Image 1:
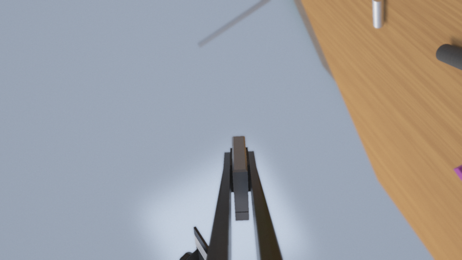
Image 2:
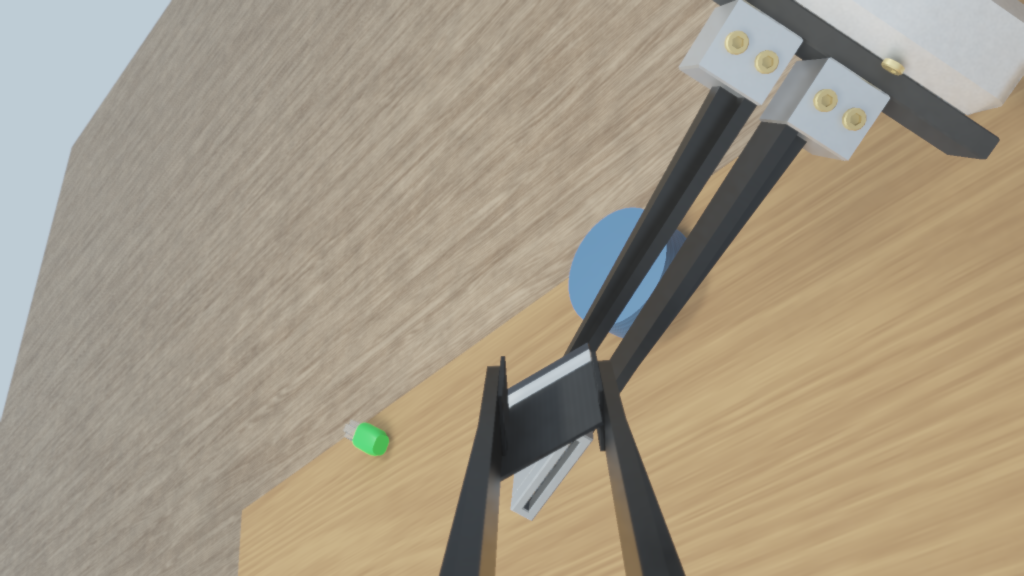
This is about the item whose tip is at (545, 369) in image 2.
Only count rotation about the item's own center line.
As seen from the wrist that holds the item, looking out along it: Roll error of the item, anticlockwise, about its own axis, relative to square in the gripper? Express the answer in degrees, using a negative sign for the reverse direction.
+29

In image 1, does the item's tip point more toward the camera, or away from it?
toward

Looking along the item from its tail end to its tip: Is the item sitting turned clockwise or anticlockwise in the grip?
anticlockwise

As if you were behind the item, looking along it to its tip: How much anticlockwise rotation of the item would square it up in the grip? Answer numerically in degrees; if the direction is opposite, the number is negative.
-29
